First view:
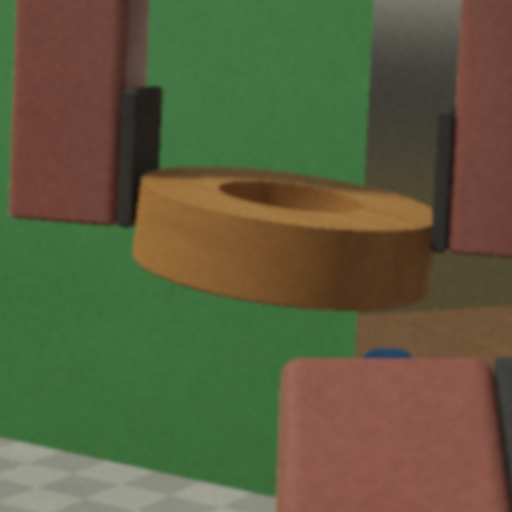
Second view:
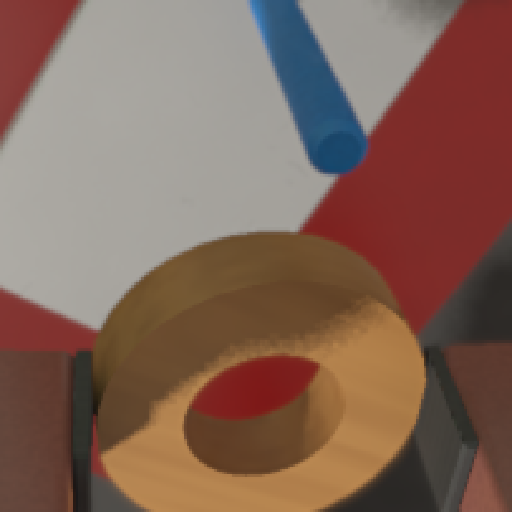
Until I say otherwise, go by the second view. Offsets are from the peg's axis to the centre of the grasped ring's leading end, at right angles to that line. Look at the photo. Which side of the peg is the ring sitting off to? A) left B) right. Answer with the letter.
A
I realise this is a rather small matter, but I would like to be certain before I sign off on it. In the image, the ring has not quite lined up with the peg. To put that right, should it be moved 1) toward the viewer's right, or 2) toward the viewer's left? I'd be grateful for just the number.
1
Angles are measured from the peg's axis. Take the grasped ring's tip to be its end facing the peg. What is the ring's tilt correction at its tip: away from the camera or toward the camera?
The tip needs 3.3° away from the camera.
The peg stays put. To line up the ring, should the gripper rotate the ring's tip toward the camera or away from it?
Rotate the tip 3.3° away from the camera.
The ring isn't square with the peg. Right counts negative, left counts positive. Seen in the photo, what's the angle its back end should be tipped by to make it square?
4.4°
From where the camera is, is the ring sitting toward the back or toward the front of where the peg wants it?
back
